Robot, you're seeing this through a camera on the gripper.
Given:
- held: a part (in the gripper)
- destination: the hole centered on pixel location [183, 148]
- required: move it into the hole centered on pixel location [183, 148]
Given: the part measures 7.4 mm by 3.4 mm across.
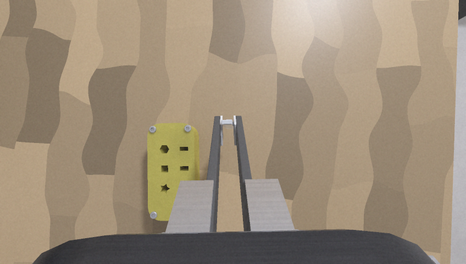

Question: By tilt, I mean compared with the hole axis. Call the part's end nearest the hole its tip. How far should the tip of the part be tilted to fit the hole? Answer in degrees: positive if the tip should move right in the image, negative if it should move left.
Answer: -2°
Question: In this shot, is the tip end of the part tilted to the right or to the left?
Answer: It's tilted to the right.
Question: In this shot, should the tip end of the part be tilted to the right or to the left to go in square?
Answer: It should be tilted to the left.
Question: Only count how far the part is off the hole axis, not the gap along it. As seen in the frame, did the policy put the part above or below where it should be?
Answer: Above
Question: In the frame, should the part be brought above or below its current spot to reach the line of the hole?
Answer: Below
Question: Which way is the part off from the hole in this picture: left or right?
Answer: right
